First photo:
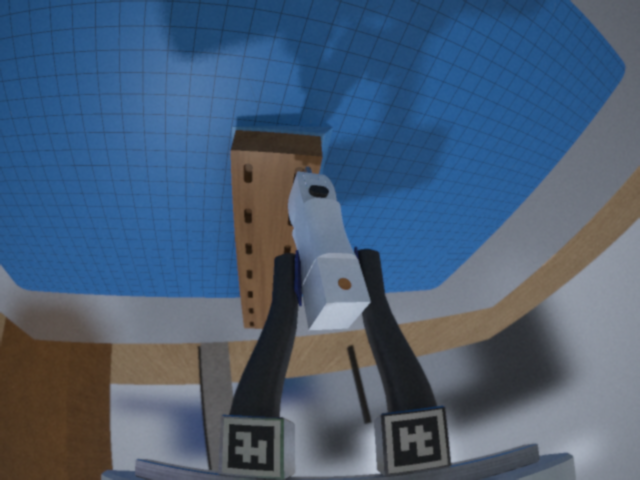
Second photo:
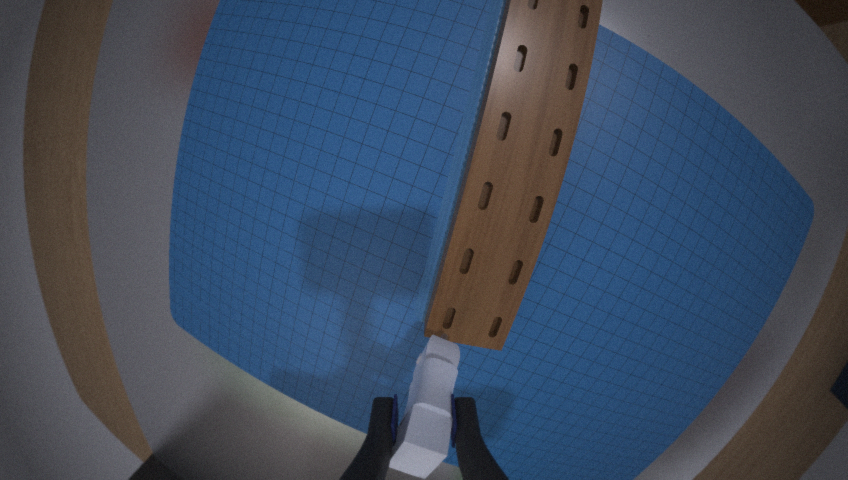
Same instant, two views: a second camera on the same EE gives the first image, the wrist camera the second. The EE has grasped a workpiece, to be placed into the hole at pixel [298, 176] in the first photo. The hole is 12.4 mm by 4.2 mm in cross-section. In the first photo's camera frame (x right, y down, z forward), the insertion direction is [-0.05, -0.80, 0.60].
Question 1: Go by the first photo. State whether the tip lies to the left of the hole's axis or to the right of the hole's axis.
right
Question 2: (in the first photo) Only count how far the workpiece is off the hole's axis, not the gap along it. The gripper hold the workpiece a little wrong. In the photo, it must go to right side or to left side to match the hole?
Left side
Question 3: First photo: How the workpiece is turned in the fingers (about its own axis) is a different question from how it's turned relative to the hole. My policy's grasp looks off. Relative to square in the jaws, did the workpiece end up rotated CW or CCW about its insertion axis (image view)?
CW
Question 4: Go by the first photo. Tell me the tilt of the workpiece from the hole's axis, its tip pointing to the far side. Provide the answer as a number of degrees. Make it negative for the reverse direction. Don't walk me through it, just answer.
2.0
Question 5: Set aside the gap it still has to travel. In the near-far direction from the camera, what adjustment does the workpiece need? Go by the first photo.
Move it farther from the camera.
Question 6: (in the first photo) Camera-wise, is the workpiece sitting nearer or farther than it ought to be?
nearer
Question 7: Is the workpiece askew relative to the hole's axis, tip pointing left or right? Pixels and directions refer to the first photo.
left
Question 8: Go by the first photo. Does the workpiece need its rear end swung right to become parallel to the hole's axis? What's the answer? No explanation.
no
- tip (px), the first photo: (305, 175)
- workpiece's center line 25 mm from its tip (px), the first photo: (314, 218)
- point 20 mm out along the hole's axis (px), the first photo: (298, 208)
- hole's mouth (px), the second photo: (449, 318)
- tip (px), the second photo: (441, 341)
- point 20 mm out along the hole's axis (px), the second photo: (450, 342)
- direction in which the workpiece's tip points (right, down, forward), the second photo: [0.16, -0.33, 0.93]
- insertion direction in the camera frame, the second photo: [0.03, -0.31, 0.95]
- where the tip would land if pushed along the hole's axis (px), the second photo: (440, 331)
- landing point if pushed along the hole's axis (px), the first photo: (304, 163)
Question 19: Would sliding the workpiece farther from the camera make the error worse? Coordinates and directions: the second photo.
Yes
